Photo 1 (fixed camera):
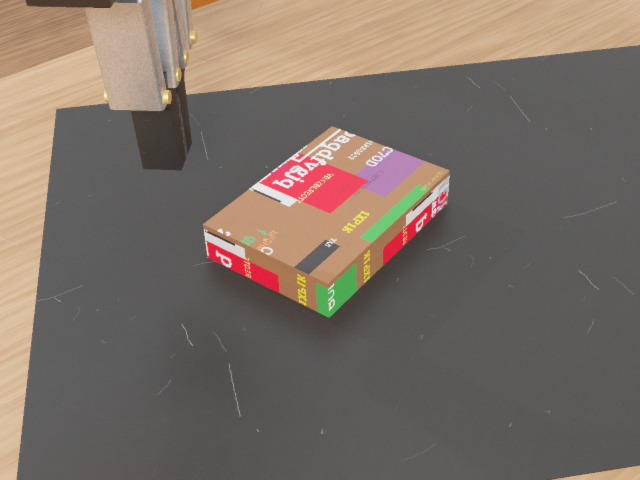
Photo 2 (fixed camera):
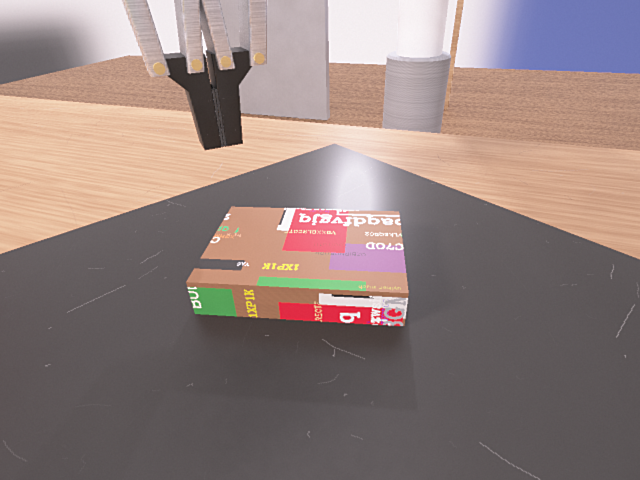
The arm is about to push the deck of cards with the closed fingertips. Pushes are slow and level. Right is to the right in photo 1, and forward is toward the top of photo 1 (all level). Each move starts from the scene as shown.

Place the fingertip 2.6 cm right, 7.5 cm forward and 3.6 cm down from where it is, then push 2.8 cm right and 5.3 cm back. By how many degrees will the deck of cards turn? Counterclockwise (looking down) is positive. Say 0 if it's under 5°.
0

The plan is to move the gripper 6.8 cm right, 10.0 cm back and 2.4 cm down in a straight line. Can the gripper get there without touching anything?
Yes.

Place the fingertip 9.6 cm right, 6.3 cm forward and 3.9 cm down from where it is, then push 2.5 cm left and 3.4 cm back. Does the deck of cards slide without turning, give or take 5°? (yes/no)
yes

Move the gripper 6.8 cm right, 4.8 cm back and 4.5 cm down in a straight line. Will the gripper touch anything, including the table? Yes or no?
Yes

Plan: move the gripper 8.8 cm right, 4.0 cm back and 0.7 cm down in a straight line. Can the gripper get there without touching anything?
Yes

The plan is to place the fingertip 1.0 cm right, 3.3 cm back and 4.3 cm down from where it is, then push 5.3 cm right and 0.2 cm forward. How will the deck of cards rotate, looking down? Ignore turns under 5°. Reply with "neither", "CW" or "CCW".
CCW

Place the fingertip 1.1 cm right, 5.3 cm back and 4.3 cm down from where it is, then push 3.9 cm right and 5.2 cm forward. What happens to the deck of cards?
It slides along with almost no turn.

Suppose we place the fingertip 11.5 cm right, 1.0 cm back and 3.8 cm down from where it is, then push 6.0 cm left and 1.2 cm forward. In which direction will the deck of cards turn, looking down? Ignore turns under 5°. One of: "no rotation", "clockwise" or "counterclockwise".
clockwise

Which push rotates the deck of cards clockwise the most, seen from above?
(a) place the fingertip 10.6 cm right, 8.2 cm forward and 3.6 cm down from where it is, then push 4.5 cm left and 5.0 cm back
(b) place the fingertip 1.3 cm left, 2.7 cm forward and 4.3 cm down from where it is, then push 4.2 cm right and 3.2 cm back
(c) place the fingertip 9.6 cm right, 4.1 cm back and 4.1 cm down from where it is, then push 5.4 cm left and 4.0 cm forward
(c)

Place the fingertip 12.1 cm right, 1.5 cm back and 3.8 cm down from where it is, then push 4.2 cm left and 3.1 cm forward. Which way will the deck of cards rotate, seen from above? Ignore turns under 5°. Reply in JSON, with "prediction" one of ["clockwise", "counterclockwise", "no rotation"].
{"prediction": "counterclockwise"}

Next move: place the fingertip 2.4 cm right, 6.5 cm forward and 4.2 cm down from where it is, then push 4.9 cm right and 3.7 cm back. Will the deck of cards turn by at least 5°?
Yes.
